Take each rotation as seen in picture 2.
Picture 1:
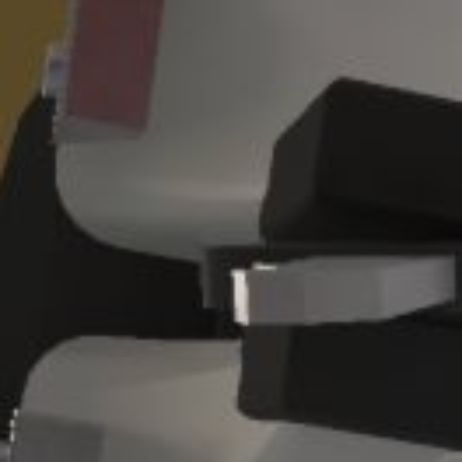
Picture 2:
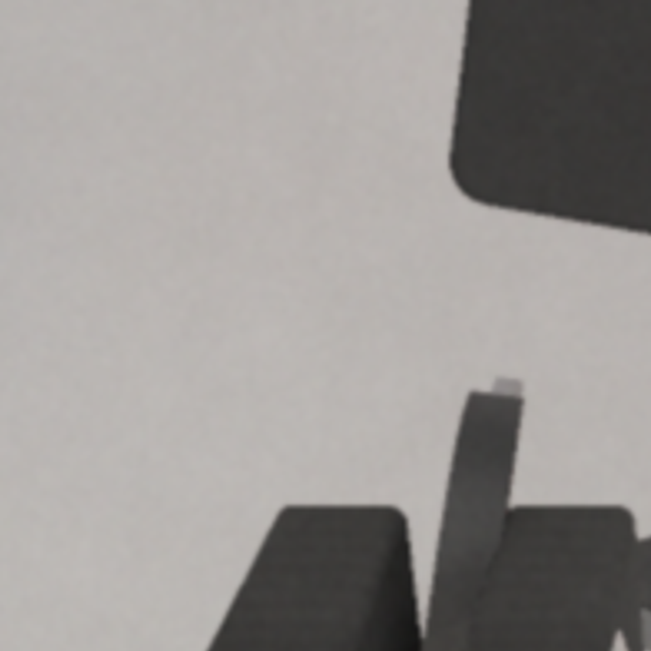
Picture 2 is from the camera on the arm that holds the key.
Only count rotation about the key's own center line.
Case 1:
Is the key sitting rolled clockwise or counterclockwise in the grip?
Clockwise
